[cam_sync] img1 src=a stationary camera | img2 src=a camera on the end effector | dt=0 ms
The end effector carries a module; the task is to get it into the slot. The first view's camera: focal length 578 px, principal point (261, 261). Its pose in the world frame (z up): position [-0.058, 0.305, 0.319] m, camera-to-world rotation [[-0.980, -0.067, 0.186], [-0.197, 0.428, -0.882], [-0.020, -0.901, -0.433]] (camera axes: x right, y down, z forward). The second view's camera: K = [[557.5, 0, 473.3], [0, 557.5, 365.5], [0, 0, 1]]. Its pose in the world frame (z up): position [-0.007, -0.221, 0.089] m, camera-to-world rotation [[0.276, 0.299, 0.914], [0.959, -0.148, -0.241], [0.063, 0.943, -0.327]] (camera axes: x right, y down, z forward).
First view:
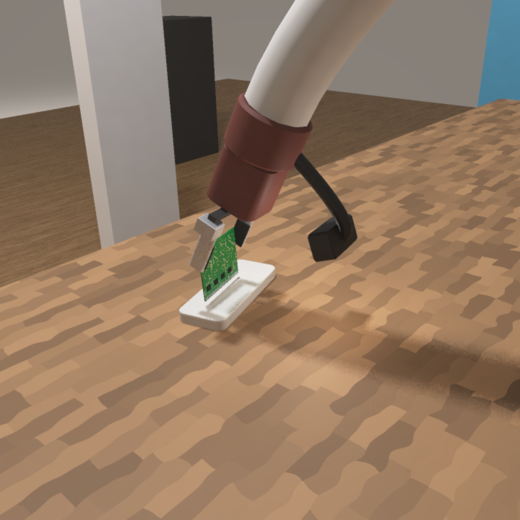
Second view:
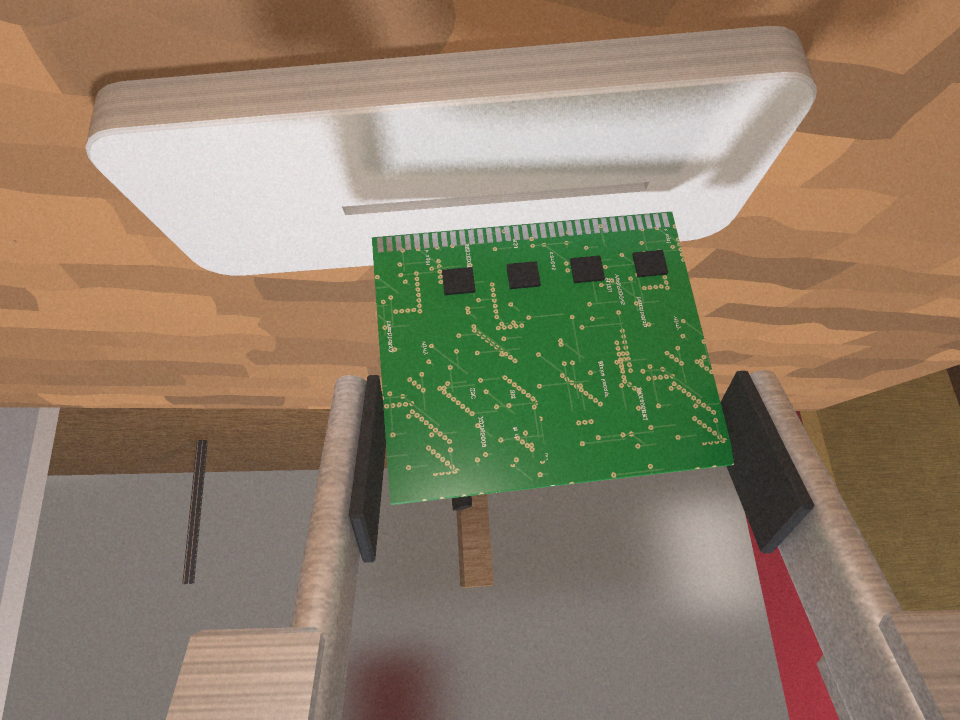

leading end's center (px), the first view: (222, 286)
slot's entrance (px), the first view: (225, 290)
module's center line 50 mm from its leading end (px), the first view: (217, 245)
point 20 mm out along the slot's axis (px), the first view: (224, 274)
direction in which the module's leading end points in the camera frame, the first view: [0.08, 0.89, 0.46]
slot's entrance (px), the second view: (494, 198)
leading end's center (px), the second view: (524, 225)
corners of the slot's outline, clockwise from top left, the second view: (341, 206), (649, 181), (645, 191), (345, 215)
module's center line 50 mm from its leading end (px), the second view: (559, 446)
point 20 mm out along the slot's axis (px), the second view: (501, 276)
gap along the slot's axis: 7.5 mm
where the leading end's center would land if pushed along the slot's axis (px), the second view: (520, 197)
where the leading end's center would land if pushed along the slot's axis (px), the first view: (222, 292)
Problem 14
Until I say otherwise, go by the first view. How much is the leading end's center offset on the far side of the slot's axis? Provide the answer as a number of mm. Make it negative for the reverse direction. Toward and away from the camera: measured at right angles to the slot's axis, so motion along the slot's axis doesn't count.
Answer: -5.1
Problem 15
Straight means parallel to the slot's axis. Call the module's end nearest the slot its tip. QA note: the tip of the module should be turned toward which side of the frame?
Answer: Left
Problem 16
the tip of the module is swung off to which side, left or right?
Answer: right
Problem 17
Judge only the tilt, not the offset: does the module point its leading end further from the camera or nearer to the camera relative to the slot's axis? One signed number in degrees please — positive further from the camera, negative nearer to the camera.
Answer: 2
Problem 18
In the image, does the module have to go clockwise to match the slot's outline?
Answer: No.
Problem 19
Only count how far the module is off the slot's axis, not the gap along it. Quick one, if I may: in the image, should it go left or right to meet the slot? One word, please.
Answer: right
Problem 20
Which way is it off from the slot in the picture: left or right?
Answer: Left
